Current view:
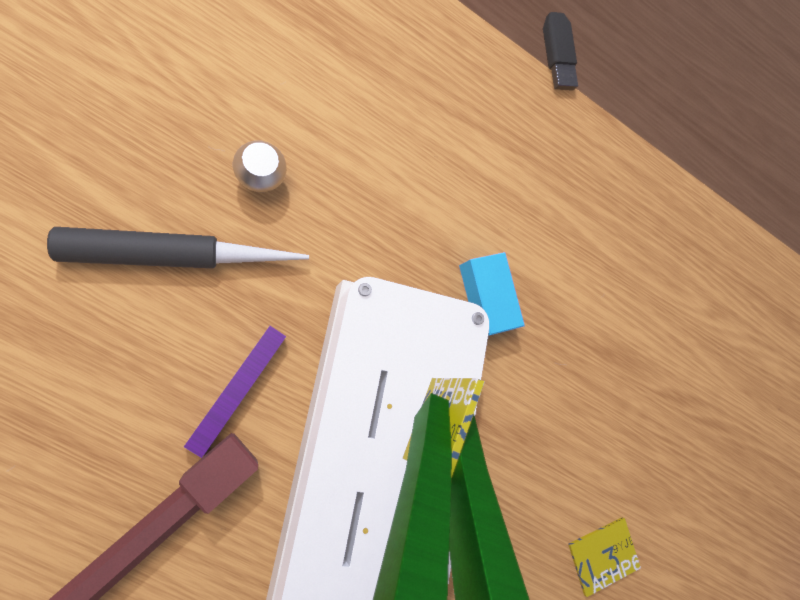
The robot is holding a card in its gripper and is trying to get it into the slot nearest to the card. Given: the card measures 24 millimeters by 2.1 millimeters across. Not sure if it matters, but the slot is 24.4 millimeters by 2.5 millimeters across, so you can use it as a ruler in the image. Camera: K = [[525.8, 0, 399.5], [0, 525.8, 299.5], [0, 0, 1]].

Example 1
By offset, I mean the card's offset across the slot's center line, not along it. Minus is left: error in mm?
1.6 mm

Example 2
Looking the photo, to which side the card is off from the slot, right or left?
Right

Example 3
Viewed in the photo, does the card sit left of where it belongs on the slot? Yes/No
No

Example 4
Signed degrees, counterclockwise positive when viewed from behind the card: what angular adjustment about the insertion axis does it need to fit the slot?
+11

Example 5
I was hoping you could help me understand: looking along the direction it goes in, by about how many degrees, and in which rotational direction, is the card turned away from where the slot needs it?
11° clockwise

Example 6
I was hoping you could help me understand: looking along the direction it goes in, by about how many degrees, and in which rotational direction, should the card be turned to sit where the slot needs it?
11° counterclockwise

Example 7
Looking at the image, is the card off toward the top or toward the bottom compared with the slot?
It's off toward the bottom of the image.

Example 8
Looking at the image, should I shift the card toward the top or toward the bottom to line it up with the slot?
Shift it toward the top of the image.
